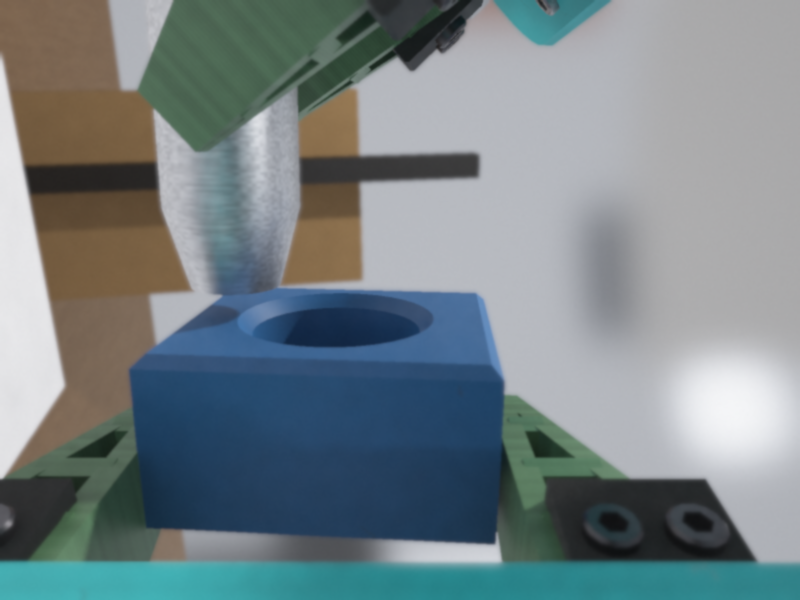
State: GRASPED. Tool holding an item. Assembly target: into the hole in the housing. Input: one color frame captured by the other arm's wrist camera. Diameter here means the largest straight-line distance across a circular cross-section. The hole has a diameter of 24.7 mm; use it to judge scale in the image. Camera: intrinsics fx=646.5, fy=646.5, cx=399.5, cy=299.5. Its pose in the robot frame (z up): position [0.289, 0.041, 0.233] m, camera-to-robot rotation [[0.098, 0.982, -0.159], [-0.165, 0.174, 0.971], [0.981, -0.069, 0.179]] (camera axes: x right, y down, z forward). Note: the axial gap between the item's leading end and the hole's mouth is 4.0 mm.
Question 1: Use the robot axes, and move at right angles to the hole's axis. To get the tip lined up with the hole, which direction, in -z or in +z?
+z
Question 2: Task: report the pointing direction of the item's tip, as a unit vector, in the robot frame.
[0.91, 0.41, -0.03]
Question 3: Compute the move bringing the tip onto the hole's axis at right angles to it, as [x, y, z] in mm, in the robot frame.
[2.8, -4.9, 14.5]
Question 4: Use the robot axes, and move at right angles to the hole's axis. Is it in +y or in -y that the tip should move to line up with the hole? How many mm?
-y, 4.9 mm
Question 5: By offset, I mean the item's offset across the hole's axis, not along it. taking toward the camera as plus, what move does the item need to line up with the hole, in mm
+5.4 mm
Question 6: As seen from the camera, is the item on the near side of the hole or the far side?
far
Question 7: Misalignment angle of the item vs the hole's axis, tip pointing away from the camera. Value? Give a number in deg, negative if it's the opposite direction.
0
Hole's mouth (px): (336, 316)
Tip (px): (236, 284)
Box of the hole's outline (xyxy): [252, 296, 419, 342]
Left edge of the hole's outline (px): (251, 319)
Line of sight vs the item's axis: 77 degrees
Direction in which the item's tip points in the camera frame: [-0.01, 0.97, 0.25]
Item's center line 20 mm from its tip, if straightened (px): (229, 148)
